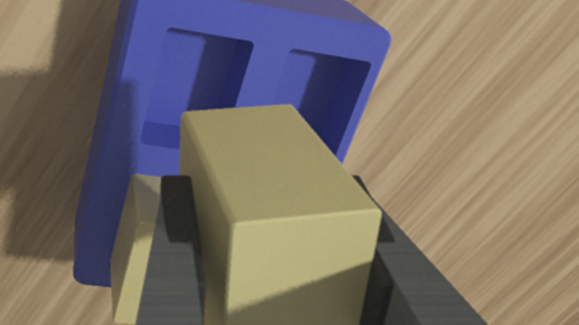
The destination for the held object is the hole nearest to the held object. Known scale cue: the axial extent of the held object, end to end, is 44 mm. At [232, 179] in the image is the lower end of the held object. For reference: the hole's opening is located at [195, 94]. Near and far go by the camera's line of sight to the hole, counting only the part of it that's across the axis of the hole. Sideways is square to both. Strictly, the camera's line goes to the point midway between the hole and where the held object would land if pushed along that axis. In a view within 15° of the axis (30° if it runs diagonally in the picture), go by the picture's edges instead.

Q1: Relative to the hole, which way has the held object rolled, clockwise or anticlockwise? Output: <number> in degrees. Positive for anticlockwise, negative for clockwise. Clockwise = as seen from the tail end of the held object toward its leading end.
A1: 12.0
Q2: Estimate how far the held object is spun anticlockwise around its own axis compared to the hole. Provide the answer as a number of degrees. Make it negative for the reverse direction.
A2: 12.0
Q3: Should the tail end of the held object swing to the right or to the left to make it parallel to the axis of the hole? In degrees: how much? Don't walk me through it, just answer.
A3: Left, 3.6 degrees
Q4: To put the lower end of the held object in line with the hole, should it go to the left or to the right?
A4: Left
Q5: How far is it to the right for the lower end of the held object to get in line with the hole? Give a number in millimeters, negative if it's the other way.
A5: -1.2
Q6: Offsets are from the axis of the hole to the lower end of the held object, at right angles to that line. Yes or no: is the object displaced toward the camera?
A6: No
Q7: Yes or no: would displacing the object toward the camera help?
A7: Yes
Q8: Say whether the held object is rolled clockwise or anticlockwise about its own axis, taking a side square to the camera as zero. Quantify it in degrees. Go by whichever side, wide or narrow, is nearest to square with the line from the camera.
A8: Clockwise, 25.6 degrees
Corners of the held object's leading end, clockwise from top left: [182, 112], [291, 104], [276, 238], [178, 249]
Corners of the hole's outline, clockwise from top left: [167, 26], [255, 41], [220, 155], [138, 143]
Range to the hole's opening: 19.9 cm
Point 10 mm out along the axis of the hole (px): [200, 108]
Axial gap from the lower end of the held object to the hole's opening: 48.2 mm
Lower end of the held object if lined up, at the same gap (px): [225, 175]
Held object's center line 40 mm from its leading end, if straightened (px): [277, 295]
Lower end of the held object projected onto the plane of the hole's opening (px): [200, 97]
